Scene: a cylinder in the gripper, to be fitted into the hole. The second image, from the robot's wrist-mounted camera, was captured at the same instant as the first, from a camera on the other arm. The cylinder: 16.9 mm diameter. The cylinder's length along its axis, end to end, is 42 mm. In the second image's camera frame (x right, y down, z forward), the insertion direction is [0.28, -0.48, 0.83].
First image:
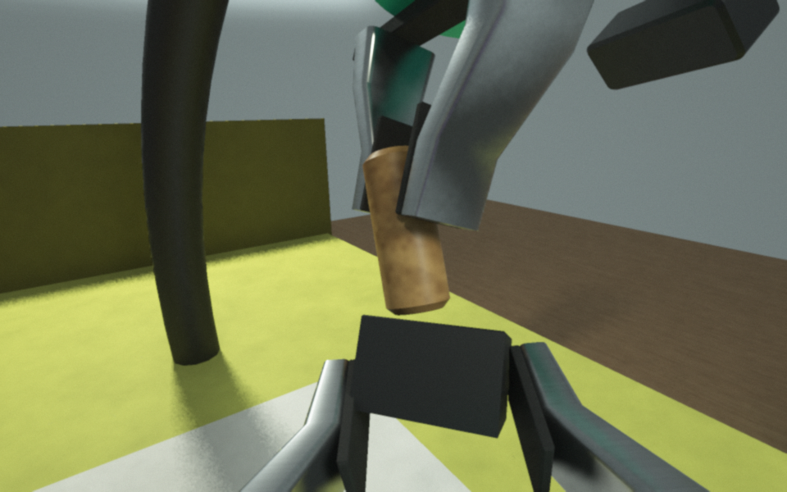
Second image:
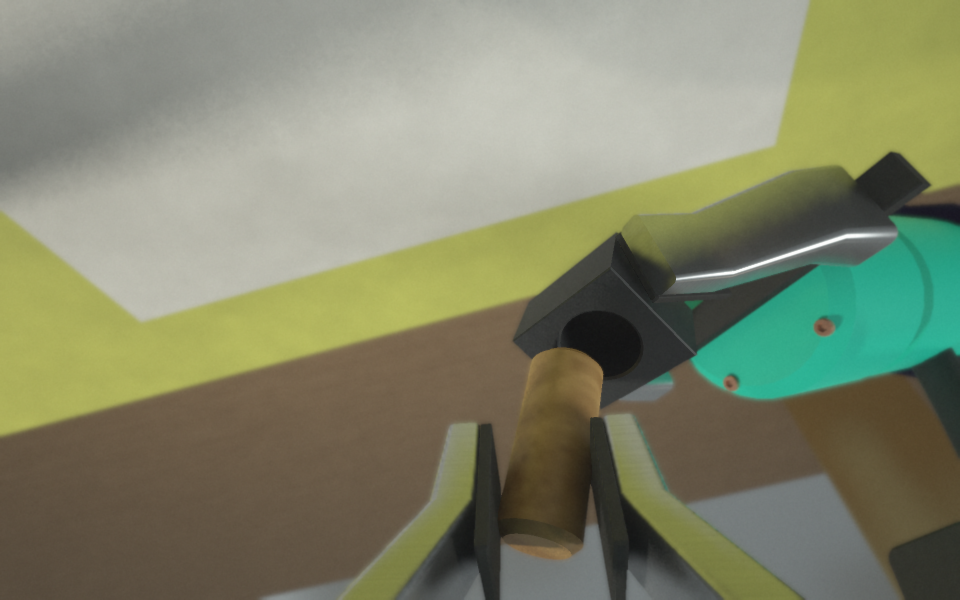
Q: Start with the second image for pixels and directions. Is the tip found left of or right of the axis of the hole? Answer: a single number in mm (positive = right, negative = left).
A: -6.4

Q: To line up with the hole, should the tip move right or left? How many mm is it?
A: right, 6.4 mm

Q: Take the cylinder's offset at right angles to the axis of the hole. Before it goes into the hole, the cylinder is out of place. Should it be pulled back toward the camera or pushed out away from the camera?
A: Pulled back

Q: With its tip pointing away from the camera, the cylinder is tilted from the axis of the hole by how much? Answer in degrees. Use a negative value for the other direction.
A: -19.1

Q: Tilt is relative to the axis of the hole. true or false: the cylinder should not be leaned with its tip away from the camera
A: false

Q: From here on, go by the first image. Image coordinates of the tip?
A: (419, 310)

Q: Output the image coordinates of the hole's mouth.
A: (444, 327)

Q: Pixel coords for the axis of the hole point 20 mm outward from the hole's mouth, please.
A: (452, 248)

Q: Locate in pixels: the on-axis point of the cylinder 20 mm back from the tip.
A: (406, 234)

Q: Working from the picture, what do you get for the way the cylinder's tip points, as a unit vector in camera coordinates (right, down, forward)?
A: [0.16, 0.98, -0.06]

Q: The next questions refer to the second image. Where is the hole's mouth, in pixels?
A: (599, 346)

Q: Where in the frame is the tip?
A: (567, 364)

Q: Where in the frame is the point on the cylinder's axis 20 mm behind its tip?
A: (554, 441)

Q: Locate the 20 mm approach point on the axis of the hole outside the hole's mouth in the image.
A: (590, 401)

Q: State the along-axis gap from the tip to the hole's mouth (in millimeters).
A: 3.5 mm

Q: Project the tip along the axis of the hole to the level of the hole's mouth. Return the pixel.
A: (569, 355)

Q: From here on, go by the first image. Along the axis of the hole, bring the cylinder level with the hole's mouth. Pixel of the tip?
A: (417, 324)

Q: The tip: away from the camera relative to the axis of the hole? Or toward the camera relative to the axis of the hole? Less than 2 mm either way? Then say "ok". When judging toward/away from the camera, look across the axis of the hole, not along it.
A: away

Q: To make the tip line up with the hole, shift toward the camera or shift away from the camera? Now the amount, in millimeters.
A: toward, 3.9 mm
